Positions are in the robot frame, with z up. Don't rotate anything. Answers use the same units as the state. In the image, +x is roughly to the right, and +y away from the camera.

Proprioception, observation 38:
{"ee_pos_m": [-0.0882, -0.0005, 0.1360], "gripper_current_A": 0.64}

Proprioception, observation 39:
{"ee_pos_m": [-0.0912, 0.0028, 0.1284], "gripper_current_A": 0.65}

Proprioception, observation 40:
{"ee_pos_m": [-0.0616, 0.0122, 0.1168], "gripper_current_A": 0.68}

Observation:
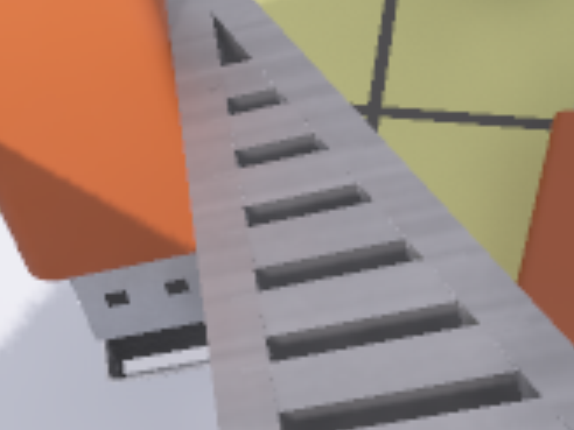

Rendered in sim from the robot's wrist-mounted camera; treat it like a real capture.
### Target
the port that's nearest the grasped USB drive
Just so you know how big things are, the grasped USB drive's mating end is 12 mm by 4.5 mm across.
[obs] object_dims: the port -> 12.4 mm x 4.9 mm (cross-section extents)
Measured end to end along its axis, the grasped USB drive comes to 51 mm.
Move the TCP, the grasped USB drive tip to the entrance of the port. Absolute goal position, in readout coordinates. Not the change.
[-0.0616, 0.0123, 0.1096]

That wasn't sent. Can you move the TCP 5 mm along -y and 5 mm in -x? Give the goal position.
[-0.0666, 0.0072, 0.1168]
